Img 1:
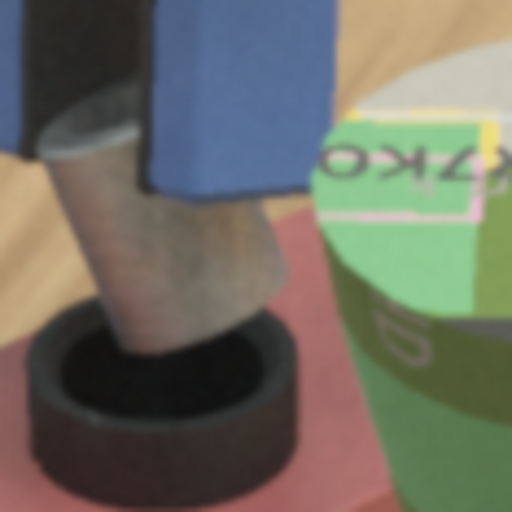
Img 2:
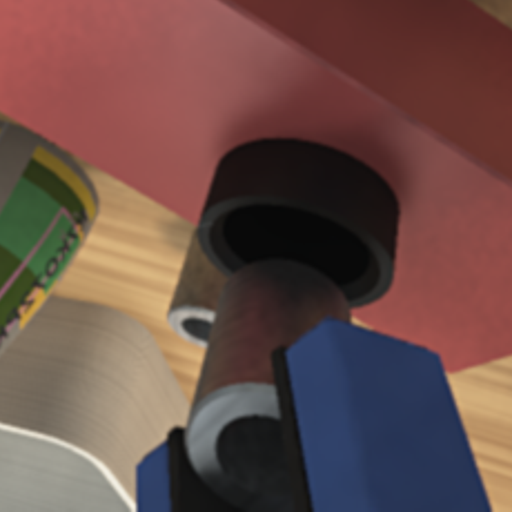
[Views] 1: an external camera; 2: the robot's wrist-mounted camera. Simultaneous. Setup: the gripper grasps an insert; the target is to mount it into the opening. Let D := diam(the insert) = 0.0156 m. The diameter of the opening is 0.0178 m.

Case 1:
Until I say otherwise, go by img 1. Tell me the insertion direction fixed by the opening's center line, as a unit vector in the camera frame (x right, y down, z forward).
[0.03, 0.76, 0.65]
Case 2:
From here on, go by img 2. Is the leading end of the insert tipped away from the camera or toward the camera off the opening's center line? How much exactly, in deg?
away, 24°
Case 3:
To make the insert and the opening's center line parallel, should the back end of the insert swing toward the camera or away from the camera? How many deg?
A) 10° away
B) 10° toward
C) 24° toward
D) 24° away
D
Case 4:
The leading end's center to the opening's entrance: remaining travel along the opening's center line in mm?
5.5 mm
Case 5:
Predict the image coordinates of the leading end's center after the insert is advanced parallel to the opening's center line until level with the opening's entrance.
(292, 274)
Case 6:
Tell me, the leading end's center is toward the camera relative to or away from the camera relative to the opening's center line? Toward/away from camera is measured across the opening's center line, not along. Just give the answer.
away
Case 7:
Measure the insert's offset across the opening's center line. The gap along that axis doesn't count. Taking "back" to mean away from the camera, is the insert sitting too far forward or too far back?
too far back
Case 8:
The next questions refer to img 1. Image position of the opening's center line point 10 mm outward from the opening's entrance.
(158, 253)
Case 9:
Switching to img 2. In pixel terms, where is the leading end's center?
(283, 317)
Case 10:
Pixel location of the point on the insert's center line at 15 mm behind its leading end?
(269, 425)
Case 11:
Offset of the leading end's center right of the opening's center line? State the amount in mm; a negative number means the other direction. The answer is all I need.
0.5
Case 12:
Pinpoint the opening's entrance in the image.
(292, 256)
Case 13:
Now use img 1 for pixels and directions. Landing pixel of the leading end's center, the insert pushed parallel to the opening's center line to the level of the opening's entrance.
(205, 361)
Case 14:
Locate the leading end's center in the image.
(204, 305)
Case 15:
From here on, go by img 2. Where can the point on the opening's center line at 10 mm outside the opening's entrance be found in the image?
(274, 339)
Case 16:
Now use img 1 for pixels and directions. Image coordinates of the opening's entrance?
(161, 356)
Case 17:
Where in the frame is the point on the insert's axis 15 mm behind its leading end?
(136, 145)
